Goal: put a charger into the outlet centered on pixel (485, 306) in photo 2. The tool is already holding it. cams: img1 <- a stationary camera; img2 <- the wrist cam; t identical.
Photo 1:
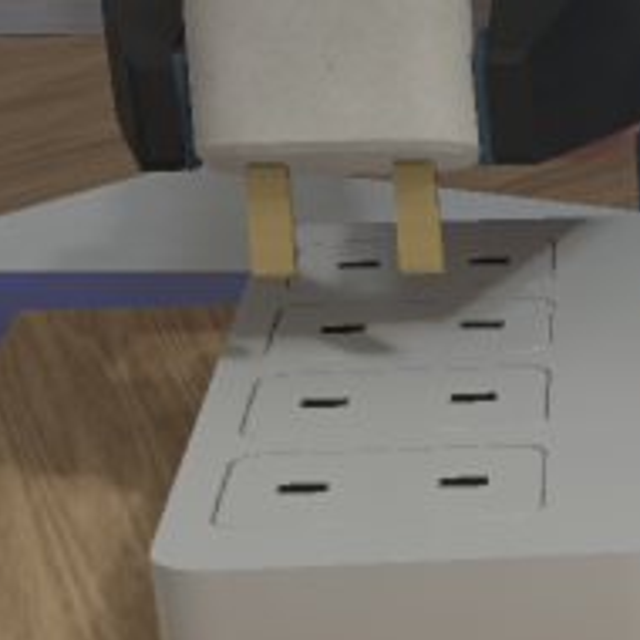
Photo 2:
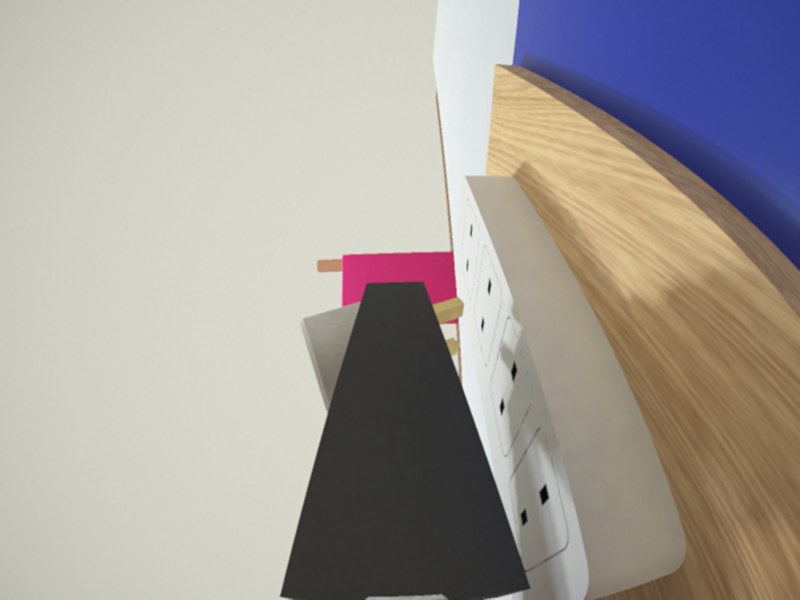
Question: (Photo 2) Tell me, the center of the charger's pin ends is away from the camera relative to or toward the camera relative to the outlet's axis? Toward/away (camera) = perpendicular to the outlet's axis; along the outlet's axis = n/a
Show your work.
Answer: Photo 2: tip at [458, 327], outlet at [485, 306]
Photo 1: tip at [349, 274], outlet at [399, 400]
Let g be the gap along the axis, d the offset away from photo 2's camera, and s the offset downward in photo 2
s ≈ 7.9 mm
In photo 2 it looks 10.6 mm out along the axis: 0.97 g + 0.23 d - 0.01 s = 10.6
In photo 1 it looks -5.5 mm across the axis (right is positive): 0.65 d + 0.76 s = -5.5
Solving: g = 15.2 mm, d = -17.7 mm
Answer: Toward
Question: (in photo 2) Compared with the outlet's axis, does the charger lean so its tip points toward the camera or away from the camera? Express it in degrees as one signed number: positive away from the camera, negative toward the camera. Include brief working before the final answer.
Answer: If it were straight, the charger would be seen about 81° from end-on
It's seen about 67° from end-on
Its back end leans 81 - 67 = 14° toward the camera, so its tip points away from the camera
Answer: 14
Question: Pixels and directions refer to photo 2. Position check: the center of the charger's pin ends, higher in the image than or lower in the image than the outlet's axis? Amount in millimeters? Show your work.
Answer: Tip at [458, 327], outlet at [485, 306]
Gap along the axis ≈ 15.2 mm
Pushed straight in, it lands at [497, 325]
Its miss has a component of 19.3 px down in the image
Scale that way ≈ 2.44 px/mm
Offset = 19.3 / 2.44 = 7.9 mm
Answer: Lower, 7.9 mm
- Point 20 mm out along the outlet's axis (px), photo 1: [385, 270]
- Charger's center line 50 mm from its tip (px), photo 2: [332, 367]
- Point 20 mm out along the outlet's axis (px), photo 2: [440, 308]
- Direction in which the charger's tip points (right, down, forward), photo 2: [0.92, -0.27, 0.28]
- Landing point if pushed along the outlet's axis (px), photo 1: [359, 370]
